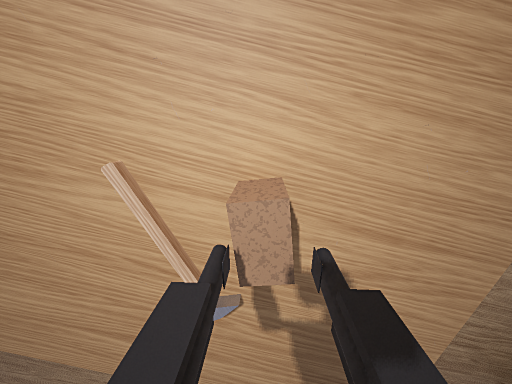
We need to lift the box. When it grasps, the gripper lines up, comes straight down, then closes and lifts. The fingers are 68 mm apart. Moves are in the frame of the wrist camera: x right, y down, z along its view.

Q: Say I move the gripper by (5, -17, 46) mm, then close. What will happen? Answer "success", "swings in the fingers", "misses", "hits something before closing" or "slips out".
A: hits something before closing

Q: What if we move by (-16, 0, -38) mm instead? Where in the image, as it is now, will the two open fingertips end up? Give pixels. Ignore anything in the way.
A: (196, 277) and (304, 281)

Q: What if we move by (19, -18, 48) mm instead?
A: (253, 224) and (316, 226)

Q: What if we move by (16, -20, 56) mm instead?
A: (251, 221) and (312, 223)

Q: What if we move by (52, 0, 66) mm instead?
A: (281, 237) and (340, 239)

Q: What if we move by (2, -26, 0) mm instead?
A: (231, 225) and (314, 227)

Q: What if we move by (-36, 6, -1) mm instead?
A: (185, 263) and (267, 266)

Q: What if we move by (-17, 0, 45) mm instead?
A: (219, 242) and (283, 244)

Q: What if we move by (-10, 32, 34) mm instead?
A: (224, 277) and (292, 279)
